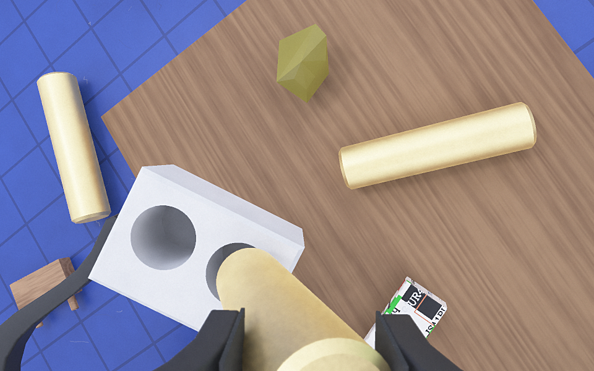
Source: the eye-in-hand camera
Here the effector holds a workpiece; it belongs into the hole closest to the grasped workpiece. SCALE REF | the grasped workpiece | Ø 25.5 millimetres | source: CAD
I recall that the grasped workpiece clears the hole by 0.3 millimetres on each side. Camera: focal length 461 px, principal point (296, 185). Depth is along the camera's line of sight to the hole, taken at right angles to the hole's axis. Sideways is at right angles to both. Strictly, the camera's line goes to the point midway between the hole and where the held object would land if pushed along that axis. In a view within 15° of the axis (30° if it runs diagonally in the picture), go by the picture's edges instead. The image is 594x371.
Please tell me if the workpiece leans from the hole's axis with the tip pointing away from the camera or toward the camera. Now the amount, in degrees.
7.0° away

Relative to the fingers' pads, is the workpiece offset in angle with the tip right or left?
left

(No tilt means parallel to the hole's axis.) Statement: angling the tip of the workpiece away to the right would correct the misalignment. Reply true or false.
true

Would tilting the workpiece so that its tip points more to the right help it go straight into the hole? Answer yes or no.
yes
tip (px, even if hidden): (248, 279)
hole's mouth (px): (238, 274)
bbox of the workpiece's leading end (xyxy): [221, 252, 275, 306]
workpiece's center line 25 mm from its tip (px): (259, 296)
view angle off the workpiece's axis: 15.5°
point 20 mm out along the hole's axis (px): (231, 289)
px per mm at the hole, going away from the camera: 2.5
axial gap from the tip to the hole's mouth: 4.9 mm
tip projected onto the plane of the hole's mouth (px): (250, 276)
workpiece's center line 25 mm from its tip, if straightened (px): (241, 299)
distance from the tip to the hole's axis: 4.8 mm
